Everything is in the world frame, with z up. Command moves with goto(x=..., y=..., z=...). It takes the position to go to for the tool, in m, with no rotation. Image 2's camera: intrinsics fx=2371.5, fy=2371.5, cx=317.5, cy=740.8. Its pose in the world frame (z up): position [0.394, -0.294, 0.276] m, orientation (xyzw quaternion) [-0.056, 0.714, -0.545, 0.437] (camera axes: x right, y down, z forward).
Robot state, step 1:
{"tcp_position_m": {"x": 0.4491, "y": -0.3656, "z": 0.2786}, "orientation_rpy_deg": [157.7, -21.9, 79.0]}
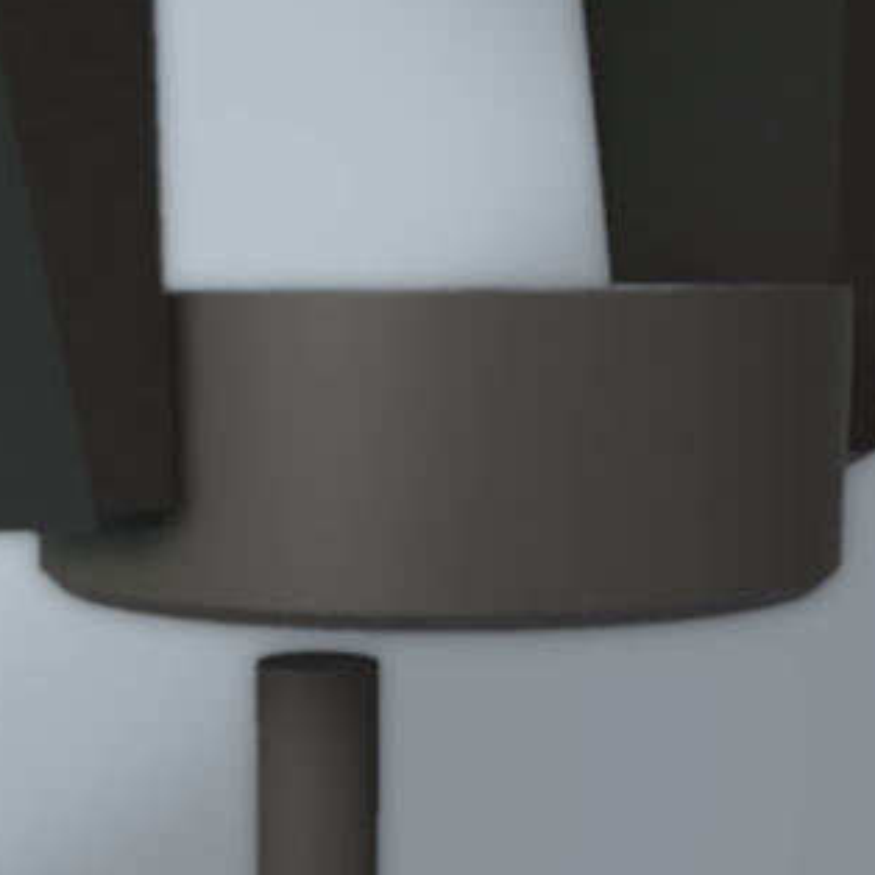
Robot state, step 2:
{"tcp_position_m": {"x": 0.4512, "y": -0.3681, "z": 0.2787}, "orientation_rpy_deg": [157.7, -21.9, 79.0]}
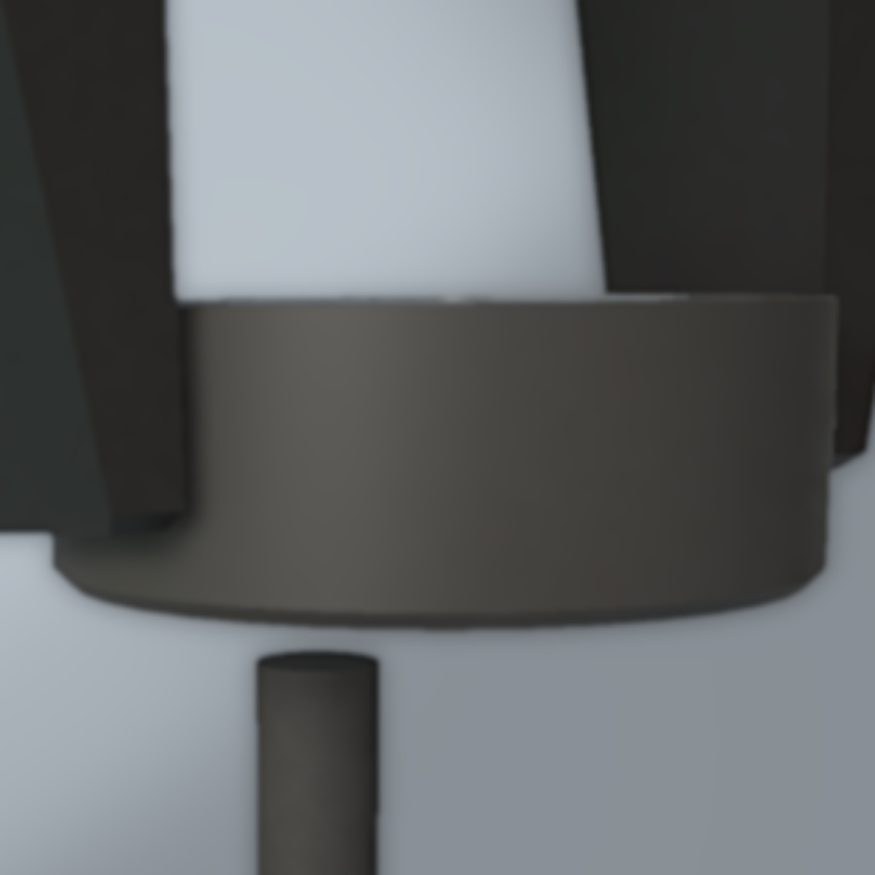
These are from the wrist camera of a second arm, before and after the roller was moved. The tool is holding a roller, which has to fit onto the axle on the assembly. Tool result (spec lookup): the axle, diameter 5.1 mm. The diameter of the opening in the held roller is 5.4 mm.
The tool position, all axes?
{"x": 0.4512, "y": -0.3681, "z": 0.2787}

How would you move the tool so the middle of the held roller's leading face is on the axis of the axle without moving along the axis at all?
goto(x=0.4540, y=-0.3654, z=0.2813)

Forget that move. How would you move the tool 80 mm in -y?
goto(x=0.4512, y=-0.4481, z=0.2787)
